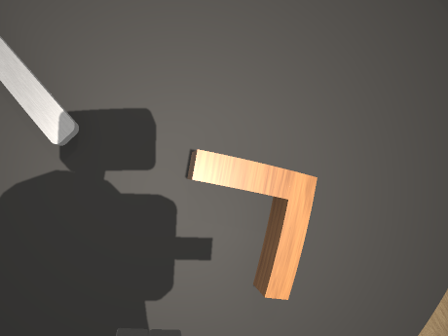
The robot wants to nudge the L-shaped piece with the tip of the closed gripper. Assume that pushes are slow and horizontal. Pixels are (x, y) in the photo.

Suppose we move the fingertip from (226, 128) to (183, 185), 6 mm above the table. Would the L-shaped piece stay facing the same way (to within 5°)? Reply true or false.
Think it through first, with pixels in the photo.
In the photo, it goes mostly down.
The center of mass is at (266, 209). Projected to the push's height, it's at (262, 208).
The push's line passes left of the center of mass.
Pushing down, left of the center of mass, turns it counterclockwise.
Answer: false
